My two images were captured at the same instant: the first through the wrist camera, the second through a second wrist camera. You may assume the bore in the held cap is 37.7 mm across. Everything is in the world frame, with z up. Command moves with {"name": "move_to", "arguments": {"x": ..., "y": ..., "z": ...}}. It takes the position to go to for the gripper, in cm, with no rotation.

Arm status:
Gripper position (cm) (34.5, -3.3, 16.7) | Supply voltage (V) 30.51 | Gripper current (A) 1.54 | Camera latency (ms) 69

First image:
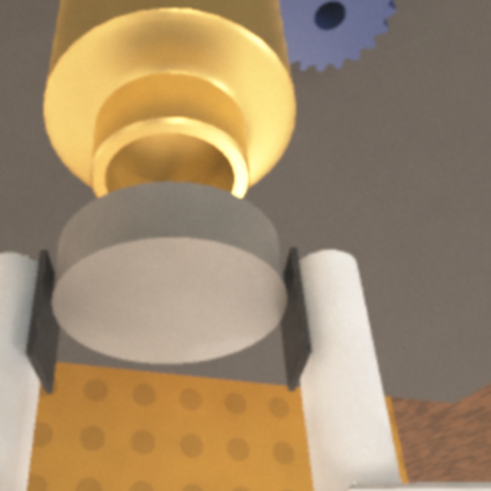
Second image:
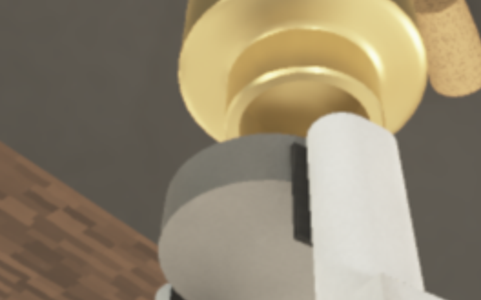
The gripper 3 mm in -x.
{"name": "move_to", "arguments": {"x": 34.2, "y": -3.3, "z": 16.7}}

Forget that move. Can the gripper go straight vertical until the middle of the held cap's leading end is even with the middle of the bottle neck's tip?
{"name": "move_to", "arguments": {"x": 34.5, "y": -3.3, "z": 13.9}}
